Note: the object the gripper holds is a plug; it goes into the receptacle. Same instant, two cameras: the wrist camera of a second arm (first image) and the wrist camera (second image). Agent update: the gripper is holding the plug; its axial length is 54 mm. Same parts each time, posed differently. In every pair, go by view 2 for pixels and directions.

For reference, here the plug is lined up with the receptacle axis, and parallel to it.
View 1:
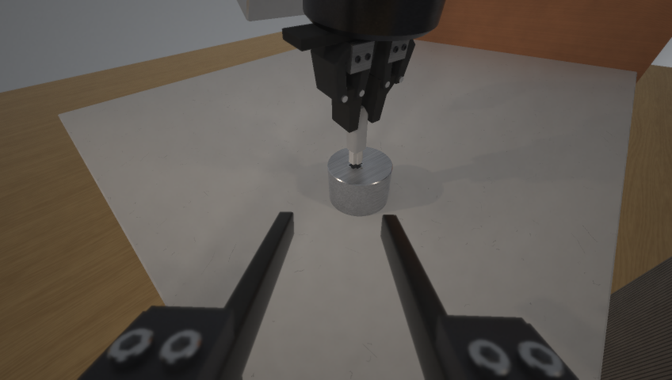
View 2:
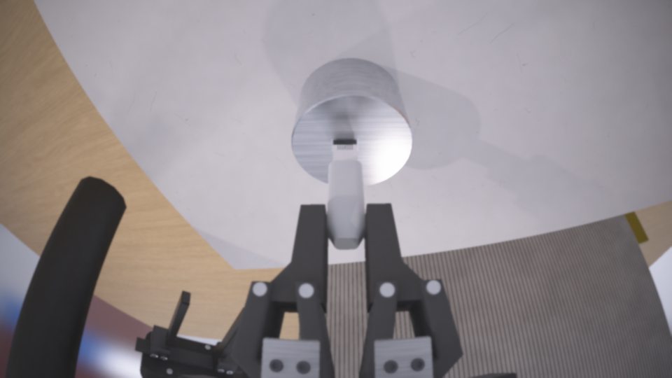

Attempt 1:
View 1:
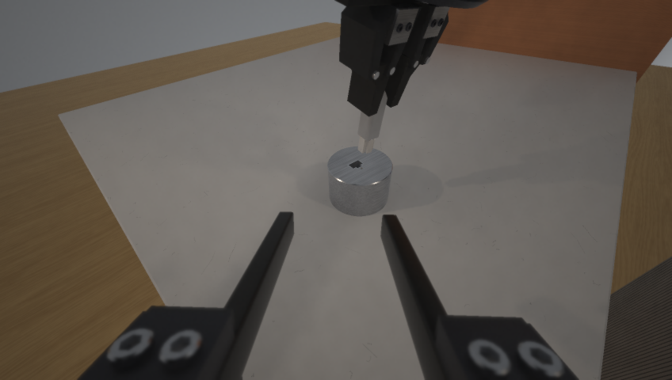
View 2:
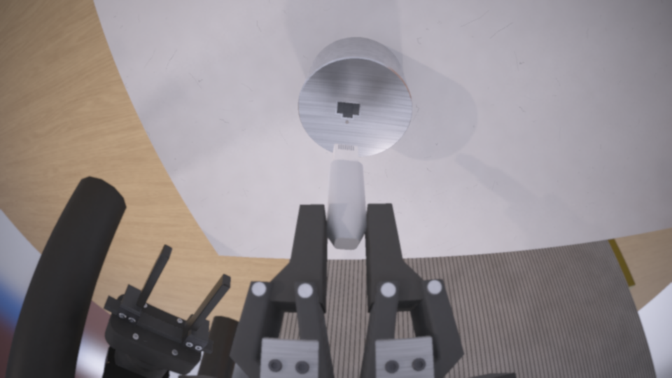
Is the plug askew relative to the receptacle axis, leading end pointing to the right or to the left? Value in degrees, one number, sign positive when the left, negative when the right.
4

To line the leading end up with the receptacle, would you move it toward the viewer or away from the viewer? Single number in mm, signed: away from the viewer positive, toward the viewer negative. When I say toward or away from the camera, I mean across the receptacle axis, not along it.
-11.5
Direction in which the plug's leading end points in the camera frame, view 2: [0.01, -0.75, 0.66]

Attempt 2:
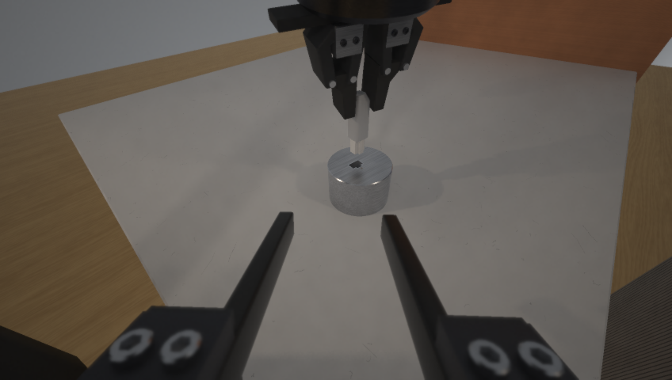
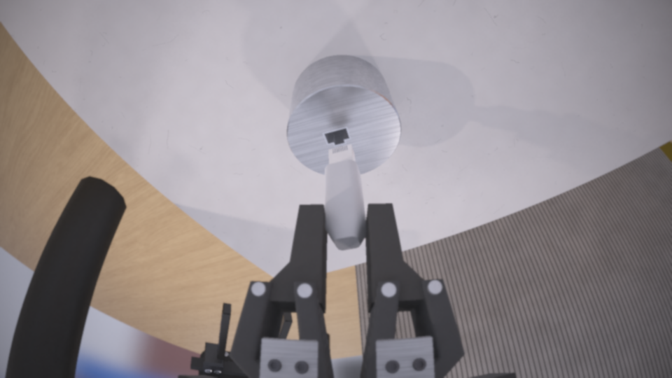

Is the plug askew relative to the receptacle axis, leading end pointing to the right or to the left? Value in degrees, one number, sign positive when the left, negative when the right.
-1

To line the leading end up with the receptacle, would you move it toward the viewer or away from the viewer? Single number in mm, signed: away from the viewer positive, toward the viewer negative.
0.7
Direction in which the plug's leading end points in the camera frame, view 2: [-0.03, -0.73, 0.68]
